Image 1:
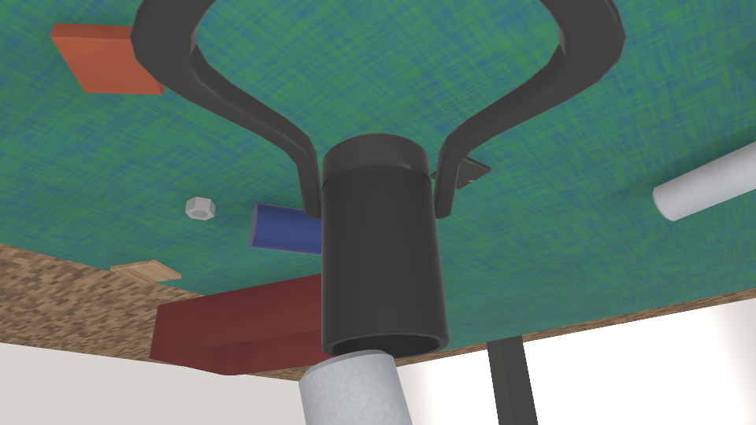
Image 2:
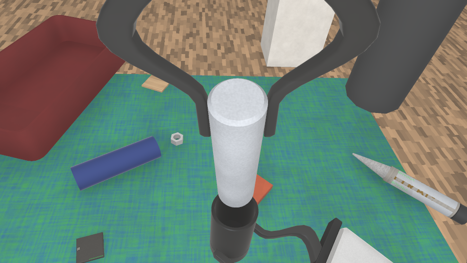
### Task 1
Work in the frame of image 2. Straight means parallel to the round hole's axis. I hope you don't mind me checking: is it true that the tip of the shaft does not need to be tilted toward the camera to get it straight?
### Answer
No
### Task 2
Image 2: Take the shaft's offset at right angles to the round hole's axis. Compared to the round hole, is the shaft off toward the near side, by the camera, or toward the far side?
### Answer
Toward the far side, 10.1 mm.
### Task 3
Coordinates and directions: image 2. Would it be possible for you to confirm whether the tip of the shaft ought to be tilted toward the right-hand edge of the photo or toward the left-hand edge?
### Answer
It ought to be tilted toward the left-hand edge.
